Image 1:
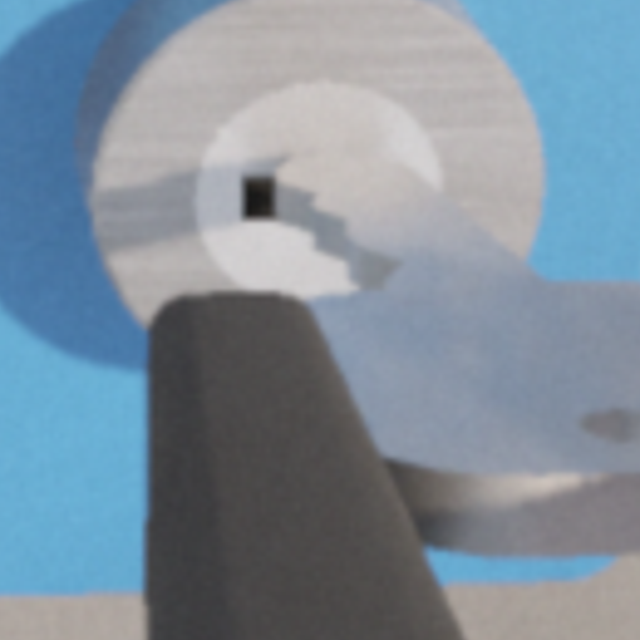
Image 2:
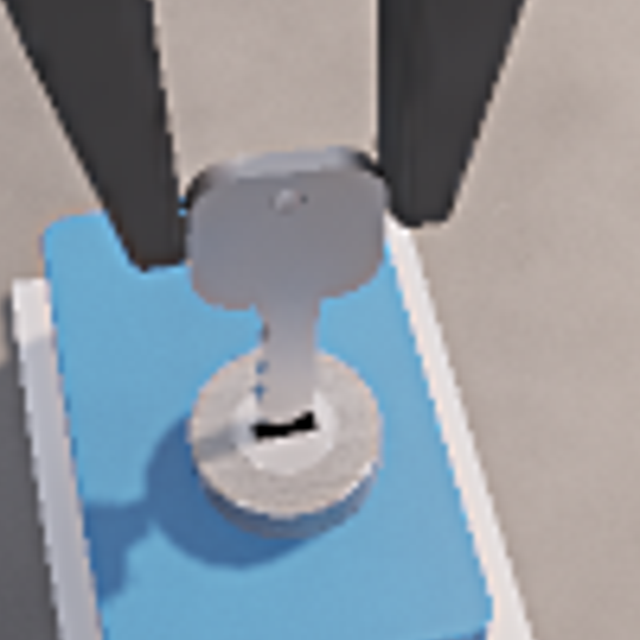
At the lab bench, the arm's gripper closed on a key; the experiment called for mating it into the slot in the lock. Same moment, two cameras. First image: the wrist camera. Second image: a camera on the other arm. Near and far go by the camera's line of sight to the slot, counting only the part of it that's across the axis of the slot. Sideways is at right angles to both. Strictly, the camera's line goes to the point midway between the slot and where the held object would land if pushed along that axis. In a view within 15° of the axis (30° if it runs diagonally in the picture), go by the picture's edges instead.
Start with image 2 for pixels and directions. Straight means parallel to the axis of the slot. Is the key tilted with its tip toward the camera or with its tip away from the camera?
It's tilted 9° with its tip toward the camera.
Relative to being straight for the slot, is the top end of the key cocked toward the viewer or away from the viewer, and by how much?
Away from the viewer, 9°
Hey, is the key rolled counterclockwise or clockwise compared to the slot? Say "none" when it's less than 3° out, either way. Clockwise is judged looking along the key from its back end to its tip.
none
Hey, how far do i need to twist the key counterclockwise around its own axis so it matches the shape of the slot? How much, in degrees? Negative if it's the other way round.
1
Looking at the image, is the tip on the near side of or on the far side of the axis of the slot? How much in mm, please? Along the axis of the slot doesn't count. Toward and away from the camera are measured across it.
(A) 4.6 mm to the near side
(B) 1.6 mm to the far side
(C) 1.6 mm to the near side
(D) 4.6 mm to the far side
B
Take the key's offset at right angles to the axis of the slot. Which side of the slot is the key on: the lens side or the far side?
the far side
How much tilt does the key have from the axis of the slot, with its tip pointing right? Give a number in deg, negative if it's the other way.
-4
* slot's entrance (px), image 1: x=318, y=195
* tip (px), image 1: x=319, y=173
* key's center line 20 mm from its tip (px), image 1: x=426, y=275
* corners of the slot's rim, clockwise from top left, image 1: x=241, y=175, x=395, y=169, x=394, y=216, x=241, y=221
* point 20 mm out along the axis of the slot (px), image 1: x=392, y=351
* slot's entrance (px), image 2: x=284, y=427
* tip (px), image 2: x=282, y=415
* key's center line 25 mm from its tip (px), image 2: x=284, y=304
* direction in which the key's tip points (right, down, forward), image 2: [-0.11, 0.73, 0.67]
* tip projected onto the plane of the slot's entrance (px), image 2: x=282, y=417
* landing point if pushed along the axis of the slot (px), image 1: x=318, y=171
